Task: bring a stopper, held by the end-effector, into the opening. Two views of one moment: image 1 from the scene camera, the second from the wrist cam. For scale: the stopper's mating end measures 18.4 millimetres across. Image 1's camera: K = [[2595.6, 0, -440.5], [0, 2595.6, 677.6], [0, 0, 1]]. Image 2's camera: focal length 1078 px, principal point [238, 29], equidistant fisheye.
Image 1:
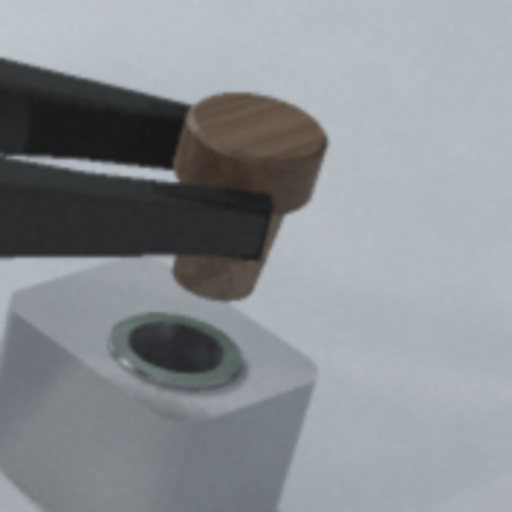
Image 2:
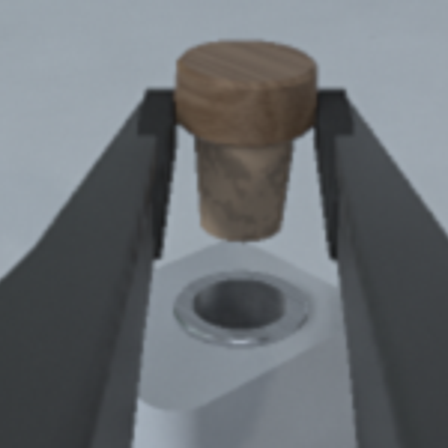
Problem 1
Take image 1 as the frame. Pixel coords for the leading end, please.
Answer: [213, 278]

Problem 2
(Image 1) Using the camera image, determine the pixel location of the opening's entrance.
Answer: [176, 347]

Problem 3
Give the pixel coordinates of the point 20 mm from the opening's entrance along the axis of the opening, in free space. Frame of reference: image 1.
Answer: [200, 257]

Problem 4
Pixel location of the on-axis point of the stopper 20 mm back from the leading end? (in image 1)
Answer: [240, 187]

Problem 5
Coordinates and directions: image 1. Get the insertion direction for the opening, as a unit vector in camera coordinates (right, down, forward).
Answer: [-0.08, 0.77, 0.63]

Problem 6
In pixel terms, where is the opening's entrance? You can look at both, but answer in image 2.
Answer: [240, 303]

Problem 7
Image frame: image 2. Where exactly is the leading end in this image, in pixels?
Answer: [241, 223]

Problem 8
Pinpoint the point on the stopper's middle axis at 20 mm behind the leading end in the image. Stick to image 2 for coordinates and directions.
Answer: [244, 126]

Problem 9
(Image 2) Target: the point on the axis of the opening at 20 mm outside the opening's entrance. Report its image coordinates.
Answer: [240, 212]

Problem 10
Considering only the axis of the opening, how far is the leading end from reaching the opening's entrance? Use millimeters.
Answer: 15.9 mm

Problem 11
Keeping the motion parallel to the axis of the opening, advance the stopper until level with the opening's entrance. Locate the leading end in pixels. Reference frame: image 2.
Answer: [241, 294]

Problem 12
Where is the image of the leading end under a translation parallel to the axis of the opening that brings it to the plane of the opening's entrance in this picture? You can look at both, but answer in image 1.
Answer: [194, 350]

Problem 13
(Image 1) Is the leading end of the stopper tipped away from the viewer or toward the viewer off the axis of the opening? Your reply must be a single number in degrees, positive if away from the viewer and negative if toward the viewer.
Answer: 2

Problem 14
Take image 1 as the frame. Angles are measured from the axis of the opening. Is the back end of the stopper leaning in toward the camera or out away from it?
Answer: toward

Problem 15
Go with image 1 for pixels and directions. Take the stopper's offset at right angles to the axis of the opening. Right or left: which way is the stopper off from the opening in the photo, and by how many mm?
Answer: Right, 3.4 mm

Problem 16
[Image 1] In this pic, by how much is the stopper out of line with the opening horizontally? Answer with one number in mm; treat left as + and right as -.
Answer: -3.4 mm

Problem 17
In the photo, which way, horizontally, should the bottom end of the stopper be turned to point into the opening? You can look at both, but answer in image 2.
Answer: Right

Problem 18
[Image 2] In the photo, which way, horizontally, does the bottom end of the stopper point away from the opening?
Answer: Left
